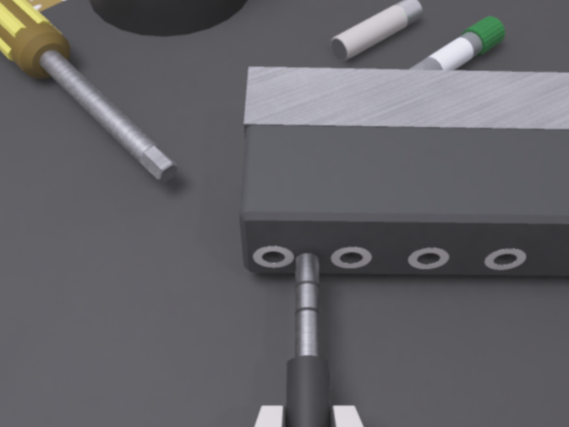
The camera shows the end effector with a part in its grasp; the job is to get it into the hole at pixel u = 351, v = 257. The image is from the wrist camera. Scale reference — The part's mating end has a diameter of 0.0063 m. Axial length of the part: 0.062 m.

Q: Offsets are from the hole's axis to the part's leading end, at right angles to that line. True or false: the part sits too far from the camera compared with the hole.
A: False

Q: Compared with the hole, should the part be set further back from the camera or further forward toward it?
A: Further back

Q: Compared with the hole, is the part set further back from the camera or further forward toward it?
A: Further forward

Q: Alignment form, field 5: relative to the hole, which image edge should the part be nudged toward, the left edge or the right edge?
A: Right edge
